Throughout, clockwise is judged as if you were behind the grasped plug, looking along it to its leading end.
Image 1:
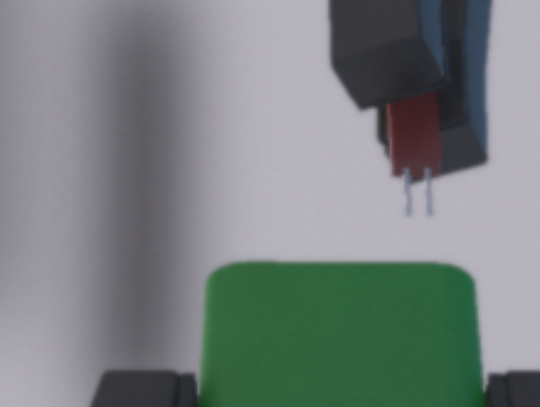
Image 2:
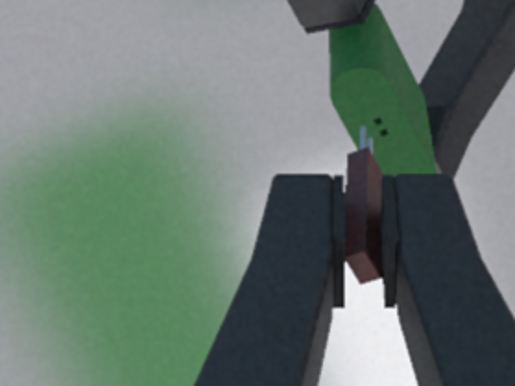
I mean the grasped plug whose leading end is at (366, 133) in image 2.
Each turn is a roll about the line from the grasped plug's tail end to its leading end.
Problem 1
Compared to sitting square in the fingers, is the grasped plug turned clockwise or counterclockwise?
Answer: counterclockwise
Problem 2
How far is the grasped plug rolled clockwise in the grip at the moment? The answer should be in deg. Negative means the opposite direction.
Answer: -25.2
